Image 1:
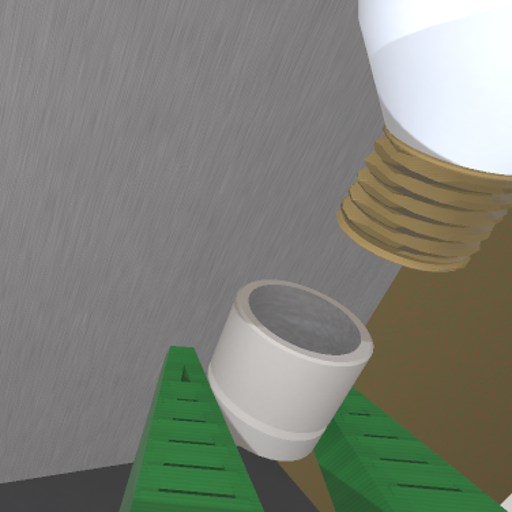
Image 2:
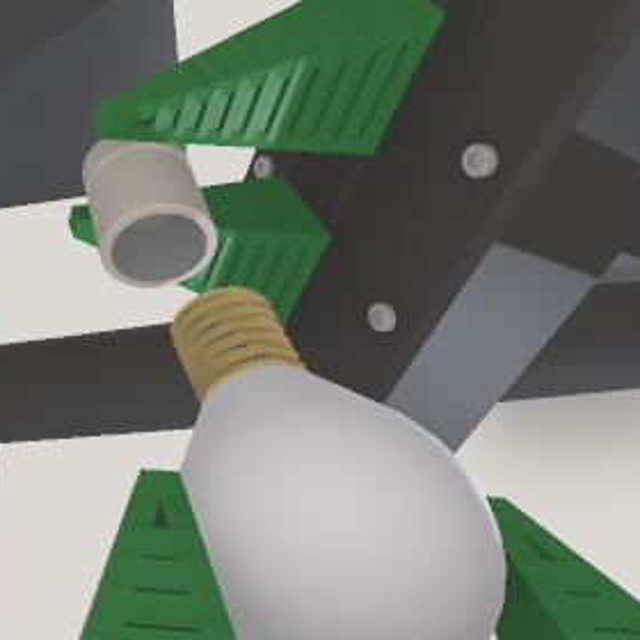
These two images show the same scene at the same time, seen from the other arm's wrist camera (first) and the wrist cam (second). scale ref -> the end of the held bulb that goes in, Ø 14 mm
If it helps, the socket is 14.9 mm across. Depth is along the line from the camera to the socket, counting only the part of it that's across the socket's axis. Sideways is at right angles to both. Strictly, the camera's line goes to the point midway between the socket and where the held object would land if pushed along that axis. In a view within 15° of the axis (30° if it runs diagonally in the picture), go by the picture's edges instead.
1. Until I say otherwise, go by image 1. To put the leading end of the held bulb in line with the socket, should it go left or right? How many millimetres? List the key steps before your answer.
Leading end at (396, 236), socket at (302, 316)
Gap along the axis ≈ 18.0 mm
Pushed straight in, it lands at (339, 337)
Its miss has a component of 42.6 px right
Scale that way ≈ 8.48 px/mm
Offset = 42.6 / 8.48 = 5.0 mm
So: left, 5.0 mm
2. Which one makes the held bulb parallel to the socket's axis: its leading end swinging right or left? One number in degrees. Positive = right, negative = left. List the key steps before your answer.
Leading end at (396, 236)
20 mm back along its center line: (495, 90)
If it were straight, that would be at (481, 84)
The difference has a component of 15.8 px right
At about 12.97 px/mm, that's 15.8 / 12.97 = 1.2 mm
Its rear end leans asin(1.2 / 20) = 3° that way, so its leading end points left
So: 3
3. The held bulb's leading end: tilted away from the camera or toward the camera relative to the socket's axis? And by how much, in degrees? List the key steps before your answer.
Leading end at (396, 236)
20 mm back along its center line: (495, 90)
If it were straight, that would be at (481, 84)
The difference has a component of 3.0 px toward the camera
At about 1.88 px/mm, that's 3.0 / 1.88 = 1.6 mm
Its rear end leans asin(1.6 / 20) = 5° that way, so its leading end points away from the camera
So: away, 5°
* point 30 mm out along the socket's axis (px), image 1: (391, 136)
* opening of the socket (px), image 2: (158, 249)
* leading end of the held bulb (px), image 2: (218, 319)
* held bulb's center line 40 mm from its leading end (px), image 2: (358, 606)
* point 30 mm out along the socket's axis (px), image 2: (204, 400)
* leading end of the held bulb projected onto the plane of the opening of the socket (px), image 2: (188, 235)
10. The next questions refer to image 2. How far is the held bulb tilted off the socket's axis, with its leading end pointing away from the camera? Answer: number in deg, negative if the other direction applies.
-3
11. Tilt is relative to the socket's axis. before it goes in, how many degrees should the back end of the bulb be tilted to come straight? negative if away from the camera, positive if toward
+3°
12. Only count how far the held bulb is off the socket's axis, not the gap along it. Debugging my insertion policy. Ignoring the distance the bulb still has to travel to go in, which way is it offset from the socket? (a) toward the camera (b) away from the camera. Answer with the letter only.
a
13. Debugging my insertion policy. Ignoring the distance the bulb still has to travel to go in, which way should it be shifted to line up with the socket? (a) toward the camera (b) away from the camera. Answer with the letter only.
b
